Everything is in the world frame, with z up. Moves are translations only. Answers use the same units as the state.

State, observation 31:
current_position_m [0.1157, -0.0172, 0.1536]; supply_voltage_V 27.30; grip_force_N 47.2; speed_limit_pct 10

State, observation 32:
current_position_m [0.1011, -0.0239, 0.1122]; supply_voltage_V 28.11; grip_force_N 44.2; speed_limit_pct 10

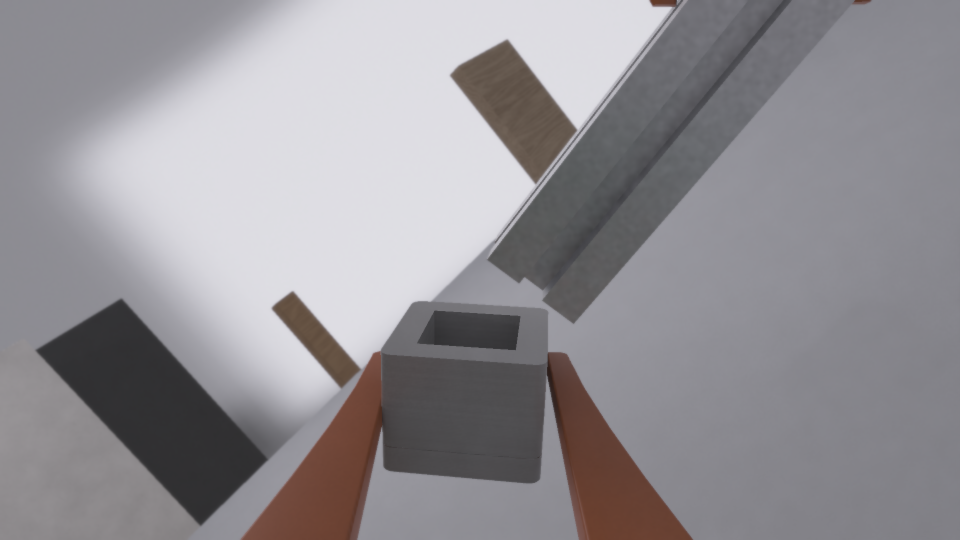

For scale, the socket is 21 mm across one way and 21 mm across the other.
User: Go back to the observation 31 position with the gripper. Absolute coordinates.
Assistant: [0.1157, -0.0172, 0.1536]
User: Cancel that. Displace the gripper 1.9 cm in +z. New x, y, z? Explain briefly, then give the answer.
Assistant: Now at [0.1011, -0.0239, 0.1122]
Move by [0.0000, 0.0000, 0.0190]
x: 0.1011 + 0.0000 = 0.1011
y: -0.0239 + 0.0000 = -0.0239
z: 0.1122 + 0.0190 = 0.1312
Answer: [0.1011, -0.0239, 0.1312]
